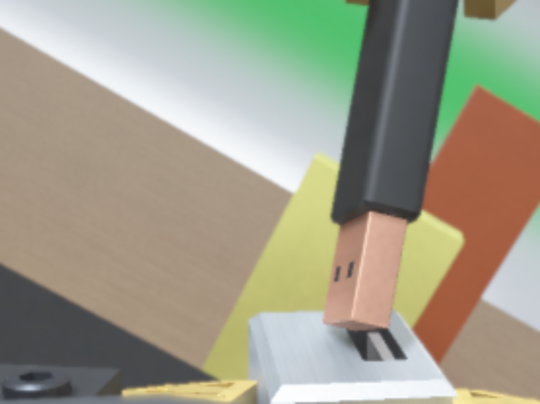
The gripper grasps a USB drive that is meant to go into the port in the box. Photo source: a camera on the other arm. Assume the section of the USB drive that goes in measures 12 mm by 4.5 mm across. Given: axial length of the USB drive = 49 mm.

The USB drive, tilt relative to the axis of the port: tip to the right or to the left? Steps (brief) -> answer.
Tip at (353, 325)
30 mm back along its center line: (400, 65)
If it were straight, that would be at (364, 43)
The difference has a component of 37.5 px to the right
At about 9.36 px/mm, that's 37.5 / 9.36 = 4.0 mm
Its tail end leans asin(4.0 / 30) = 8° that way, so its tip points to the left
Final answer: Left
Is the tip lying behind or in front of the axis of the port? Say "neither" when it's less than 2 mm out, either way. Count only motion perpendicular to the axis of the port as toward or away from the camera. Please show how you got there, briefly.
Tip at (353, 325), port at (374, 341)
Gap along the axis ≈ 2.6 mm
Pushed straight in, it lands at (353, 347)
Its miss has a component of 7.5 px toward the viewer
Scale that way ≈ 3.01 px/mm
Offset = 7.5 / 3.01 = 2.5 mm
Final answer: In front
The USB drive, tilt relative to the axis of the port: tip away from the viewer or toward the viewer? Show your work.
If it were straight, the USB drive would be seen about 71° from end-on
It's seen about 95° from end-on
Its tail end leans 95 - 71 = 24° away from the viewer, so its tip points toward the viewer
Final answer: Toward
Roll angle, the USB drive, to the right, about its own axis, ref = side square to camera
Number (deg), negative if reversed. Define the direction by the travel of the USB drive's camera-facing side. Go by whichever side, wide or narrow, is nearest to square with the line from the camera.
16
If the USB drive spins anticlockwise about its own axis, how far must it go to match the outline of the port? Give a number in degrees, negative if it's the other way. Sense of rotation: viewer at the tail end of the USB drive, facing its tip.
-4
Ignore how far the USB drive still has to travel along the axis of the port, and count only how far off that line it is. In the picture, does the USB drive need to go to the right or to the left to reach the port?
It needs to go to the right.
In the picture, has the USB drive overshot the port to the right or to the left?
It has overshot to the left.
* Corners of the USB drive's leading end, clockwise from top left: (321, 323), (350, 319), (389, 327), (357, 331)
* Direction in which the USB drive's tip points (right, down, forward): [-0.18, 0.98, -0.02]
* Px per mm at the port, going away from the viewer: 2.9
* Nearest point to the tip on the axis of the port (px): (375, 319)
